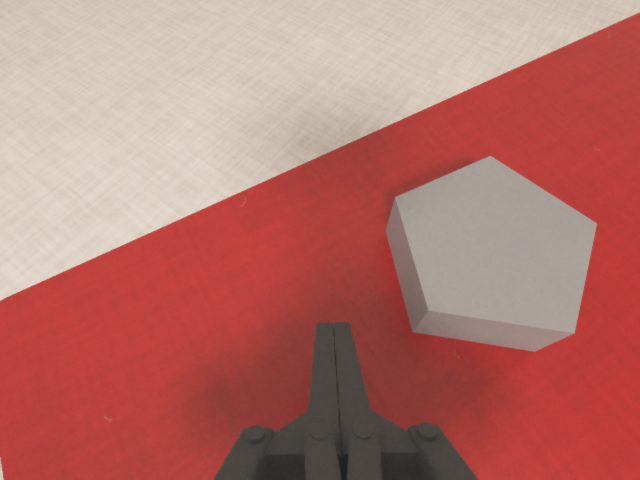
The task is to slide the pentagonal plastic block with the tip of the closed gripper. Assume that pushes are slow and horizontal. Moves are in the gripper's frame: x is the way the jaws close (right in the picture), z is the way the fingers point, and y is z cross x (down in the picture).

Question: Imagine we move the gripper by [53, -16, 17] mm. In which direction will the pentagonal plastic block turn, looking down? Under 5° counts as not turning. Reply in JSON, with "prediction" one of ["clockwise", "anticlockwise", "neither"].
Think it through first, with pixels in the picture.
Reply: The push goes from [333, 347] to [458, 288].
In the picture, it goes mostly right.
The center of mass is at [482, 253].
The push's line passes below the center of mass.
Pushing right, below the center of mass, turns it counterclockwise.
Answer: {"prediction": "anticlockwise"}

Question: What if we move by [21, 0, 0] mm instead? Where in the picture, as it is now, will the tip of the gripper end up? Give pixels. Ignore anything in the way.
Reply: [386, 346]

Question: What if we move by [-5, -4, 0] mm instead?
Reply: [321, 338]

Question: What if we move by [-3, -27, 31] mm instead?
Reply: [324, 255]

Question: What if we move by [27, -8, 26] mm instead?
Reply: [390, 297]

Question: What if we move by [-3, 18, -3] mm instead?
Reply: [326, 390]
